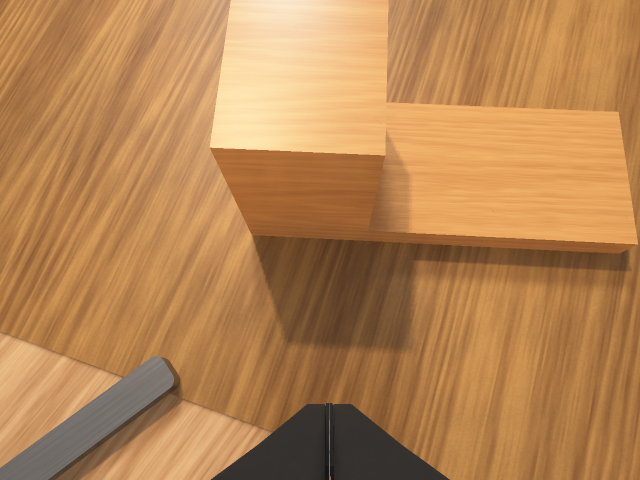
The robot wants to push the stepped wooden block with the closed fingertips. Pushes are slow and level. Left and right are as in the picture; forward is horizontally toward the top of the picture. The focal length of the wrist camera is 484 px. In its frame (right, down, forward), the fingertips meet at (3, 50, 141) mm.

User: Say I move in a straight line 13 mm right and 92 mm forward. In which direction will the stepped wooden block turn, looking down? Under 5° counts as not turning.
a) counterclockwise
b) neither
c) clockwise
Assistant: b

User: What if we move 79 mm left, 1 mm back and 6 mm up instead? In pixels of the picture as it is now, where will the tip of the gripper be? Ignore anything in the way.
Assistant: (48, 416)

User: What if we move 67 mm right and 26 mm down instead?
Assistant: (525, 410)

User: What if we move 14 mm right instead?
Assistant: (377, 412)

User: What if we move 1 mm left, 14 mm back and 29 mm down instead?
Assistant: (326, 452)

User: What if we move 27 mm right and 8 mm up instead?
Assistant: (428, 413)

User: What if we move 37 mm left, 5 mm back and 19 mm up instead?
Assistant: (183, 435)
